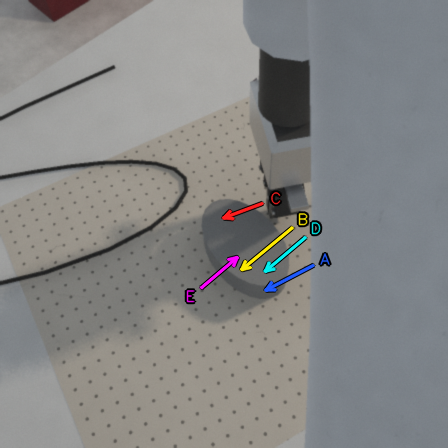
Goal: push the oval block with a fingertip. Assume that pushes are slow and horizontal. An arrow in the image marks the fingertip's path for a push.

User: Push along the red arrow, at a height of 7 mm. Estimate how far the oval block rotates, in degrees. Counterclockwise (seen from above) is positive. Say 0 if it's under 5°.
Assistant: 26
